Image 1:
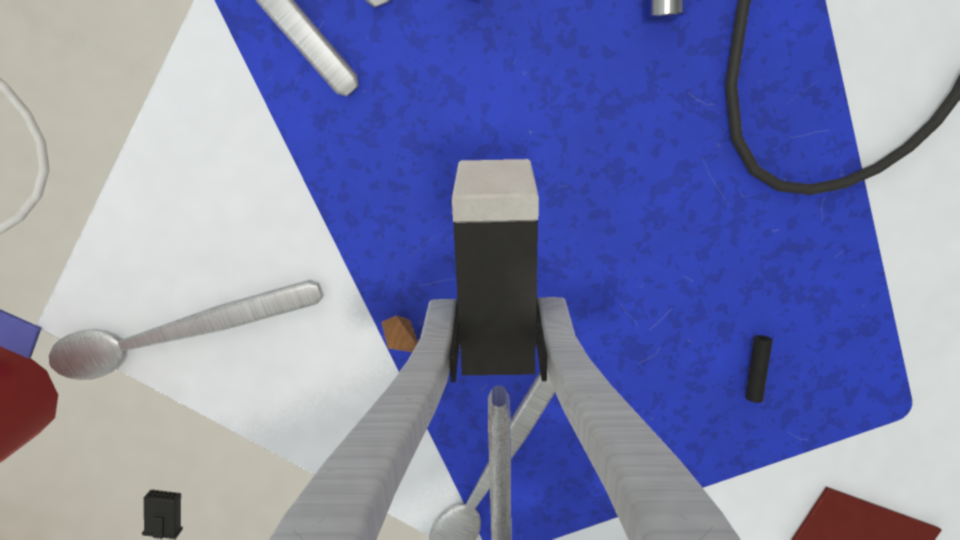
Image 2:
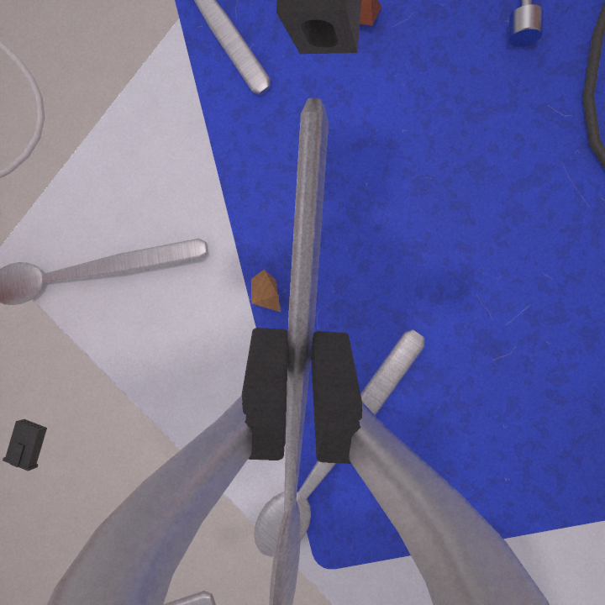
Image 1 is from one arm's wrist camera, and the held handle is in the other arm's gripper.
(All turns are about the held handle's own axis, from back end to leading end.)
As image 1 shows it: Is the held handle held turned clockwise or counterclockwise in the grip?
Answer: Clockwise
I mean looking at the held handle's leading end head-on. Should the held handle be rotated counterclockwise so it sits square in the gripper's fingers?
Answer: Yes
